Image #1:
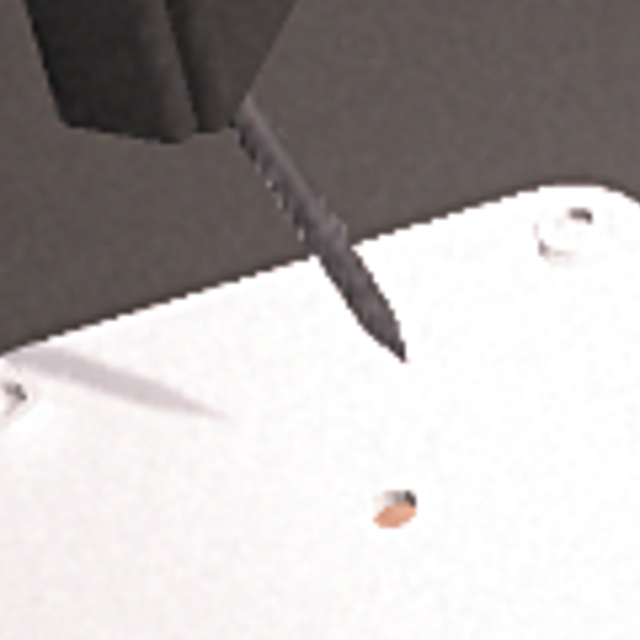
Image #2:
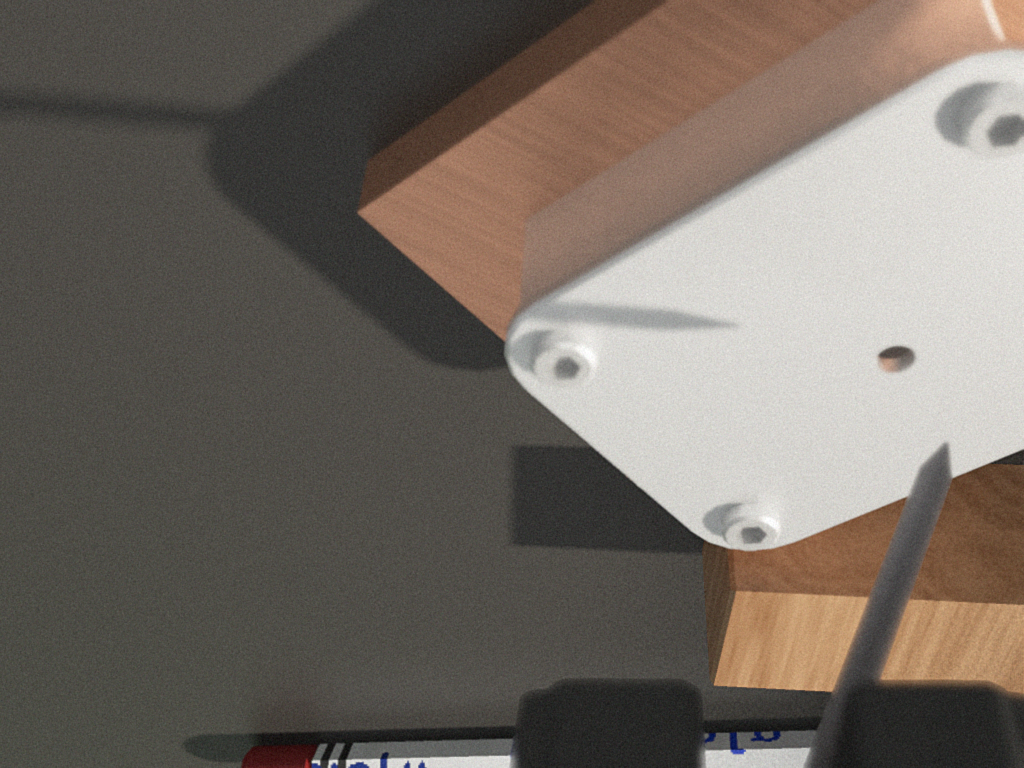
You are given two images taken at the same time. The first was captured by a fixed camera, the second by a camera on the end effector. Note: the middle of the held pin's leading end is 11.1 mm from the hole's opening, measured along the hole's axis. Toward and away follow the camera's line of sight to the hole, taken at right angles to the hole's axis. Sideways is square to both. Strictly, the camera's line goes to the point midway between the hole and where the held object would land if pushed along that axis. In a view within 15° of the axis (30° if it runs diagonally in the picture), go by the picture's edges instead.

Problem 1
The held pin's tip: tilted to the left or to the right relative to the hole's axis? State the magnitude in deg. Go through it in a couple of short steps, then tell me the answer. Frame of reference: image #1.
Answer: Tip at (407, 364)
10 mm back along its center line: (326, 239)
If it were straight, that would be at (382, 253)
The difference has a component of 51.0 px to the left
At about 17.39 px/mm, that's 51.0 / 17.39 = 2.9 mm
Its back end leans asin(2.9 / 10) = 17° that way, so its tip points to the right
So: 17° right

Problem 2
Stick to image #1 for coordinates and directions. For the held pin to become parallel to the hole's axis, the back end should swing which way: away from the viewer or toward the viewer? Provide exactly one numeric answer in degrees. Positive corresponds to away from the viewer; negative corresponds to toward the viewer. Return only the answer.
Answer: -18

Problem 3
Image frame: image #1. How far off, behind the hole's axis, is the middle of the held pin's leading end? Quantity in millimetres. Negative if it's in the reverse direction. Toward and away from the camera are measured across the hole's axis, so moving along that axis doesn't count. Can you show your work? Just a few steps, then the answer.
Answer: Image #1: tip at (407, 364), hole at (393, 508)
Image #2: tip at (946, 443), hole at (895, 359)
Let g be the gap along the axis, d the offset away from image #1's camera, and s the offset to the right in image #1
s ≈ 2.8 mm
In image #1 it looks 8.0 mm out along the axis: 0.63 g + 0.78 d - 0.01 s = 8.0
In image #2 it looks 6.7 mm out along the axis: 0.73 g - 0.66 d - 0.19 s = 6.7
Solving: g = 11.1 mm, d = 1.3 mm
So: 1.3
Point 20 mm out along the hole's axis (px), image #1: (342, 294)
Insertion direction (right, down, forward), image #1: [0.08, 0.72, 0.69]
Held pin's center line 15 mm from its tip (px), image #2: (892, 589)
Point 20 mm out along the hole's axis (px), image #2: (938, 565)
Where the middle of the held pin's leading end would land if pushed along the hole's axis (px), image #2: (921, 336)
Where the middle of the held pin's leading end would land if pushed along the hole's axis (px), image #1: (434, 480)
